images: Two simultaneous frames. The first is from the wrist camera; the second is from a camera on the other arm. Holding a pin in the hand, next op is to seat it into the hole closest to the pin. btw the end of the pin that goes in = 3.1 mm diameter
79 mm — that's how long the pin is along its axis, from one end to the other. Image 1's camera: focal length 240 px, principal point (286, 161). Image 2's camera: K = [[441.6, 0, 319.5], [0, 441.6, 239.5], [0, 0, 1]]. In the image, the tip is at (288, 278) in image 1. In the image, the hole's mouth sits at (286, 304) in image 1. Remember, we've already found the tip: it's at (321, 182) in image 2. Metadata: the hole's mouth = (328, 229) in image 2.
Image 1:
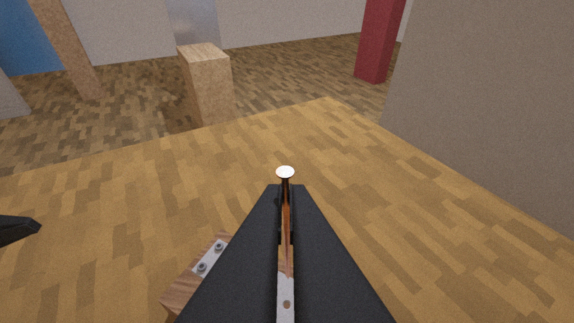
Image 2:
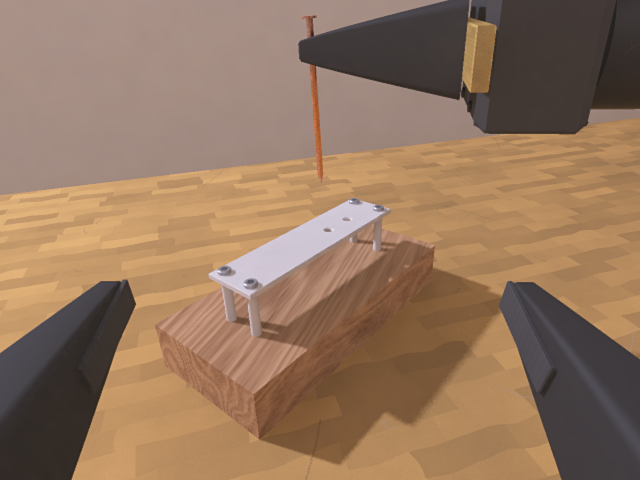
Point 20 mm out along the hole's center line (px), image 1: (287, 290)
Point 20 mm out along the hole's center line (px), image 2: (327, 196)
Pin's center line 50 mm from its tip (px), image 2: (314, 84)
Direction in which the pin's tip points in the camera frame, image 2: [0.07, 0.88, 0.48]
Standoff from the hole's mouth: 27.3 mm
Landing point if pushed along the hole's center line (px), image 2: (322, 228)
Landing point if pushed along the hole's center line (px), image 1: (287, 298)
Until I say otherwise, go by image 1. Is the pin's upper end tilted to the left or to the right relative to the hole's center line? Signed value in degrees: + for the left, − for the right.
1
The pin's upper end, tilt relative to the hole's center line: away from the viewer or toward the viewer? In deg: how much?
Away, 2 degrees
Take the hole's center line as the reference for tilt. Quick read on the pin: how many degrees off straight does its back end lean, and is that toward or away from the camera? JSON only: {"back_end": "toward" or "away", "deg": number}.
{"back_end": "away", "deg": 2}
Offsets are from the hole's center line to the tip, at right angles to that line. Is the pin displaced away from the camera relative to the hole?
Yes
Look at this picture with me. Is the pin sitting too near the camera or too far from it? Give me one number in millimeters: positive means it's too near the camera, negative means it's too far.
-3.7 mm
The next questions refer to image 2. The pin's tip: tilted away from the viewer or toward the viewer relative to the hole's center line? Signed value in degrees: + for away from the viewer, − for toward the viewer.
1
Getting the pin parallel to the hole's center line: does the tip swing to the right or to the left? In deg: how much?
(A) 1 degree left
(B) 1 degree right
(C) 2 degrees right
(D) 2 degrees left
D
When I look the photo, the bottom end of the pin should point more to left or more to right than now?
left
